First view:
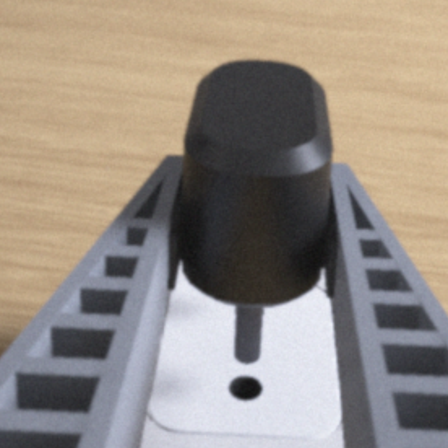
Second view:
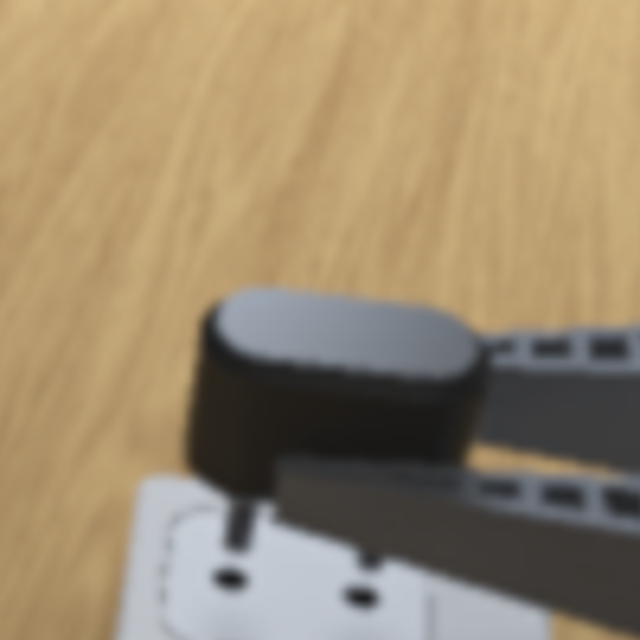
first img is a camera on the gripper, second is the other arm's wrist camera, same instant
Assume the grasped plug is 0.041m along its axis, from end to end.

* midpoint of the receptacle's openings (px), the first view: [247, 347]
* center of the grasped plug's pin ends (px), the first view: [248, 317]
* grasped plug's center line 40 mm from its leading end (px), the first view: [260, 102]
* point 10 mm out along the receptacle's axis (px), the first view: [250, 298]
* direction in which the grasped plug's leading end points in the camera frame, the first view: [-0.05, 0.94, 0.33]
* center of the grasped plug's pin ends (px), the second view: [302, 556]
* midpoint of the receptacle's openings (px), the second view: [295, 587]
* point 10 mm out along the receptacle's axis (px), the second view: [306, 536]
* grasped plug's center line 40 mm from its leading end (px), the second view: [346, 334]
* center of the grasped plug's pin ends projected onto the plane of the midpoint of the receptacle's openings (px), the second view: [295, 588]
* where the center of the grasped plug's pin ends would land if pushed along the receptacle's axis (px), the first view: [247, 347]
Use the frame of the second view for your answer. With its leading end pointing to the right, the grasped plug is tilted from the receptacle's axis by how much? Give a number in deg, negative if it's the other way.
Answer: 0
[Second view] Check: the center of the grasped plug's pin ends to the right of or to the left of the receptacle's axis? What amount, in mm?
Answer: 0.0 mm
